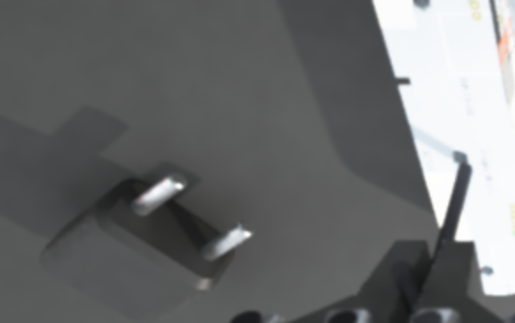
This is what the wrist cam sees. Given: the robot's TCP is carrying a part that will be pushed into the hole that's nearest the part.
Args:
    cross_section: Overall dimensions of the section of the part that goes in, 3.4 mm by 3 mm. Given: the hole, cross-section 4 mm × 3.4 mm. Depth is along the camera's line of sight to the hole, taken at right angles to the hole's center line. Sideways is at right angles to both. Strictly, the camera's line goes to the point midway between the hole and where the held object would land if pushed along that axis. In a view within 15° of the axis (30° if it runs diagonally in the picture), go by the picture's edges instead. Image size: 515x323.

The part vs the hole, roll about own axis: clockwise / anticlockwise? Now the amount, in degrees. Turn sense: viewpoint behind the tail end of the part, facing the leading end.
Can't tell exactly from this view: probably between 14 degrees clockwise and 21 degrees anticlockwise. A closer look or another angle would help.

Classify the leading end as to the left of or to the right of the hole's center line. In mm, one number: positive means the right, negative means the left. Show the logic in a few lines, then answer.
Leading end at [466, 167], hole at [459, 157]
Gap along the axis ≈ 1.6 mm
Pushed straight in, it lands at [467, 163]
Its miss has a component of 9.6 px to the right
Scale that way ≈ 4.68 px/mm
Offset = 9.6 / 4.68 = 2.1 mm
Answer: 2.1

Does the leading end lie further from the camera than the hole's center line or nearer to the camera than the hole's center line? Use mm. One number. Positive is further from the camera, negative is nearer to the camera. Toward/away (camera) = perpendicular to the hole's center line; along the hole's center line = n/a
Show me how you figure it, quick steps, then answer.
Leading end at [466, 167], hole at [459, 157]
Gap along the axis ≈ 1.6 mm
Pushed straight in, it lands at [467, 163]
Its miss has a component of 2.2 px further from the camera
Scale that way ≈ 3.47 px/mm
Offset = 2.2 / 3.47 = 0.6 mm
Answer: 0.6

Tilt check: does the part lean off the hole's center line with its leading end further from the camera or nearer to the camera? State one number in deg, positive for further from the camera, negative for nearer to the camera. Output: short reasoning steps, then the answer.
Leading end at [466, 167]
20 mm back along its center line: [449, 230]
If it were straight, that would be at [446, 227]
The difference has a component of 2.7 px further from the camera
At about 3.52 px/mm, that's 2.7 / 3.52 = 0.8 mm
Its tail end leans asin(0.8 / 20) = 2° that way, so its leading end points nearer to the camera
Answer: -2

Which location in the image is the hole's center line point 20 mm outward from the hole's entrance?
[438, 216]
